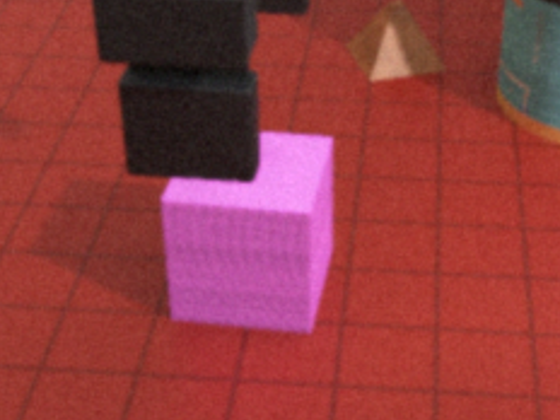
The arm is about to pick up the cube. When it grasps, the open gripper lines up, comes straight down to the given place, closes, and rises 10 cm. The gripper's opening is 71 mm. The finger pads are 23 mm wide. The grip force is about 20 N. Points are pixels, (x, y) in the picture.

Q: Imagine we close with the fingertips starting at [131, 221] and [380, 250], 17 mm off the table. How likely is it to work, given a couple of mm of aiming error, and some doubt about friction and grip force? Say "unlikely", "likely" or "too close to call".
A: likely
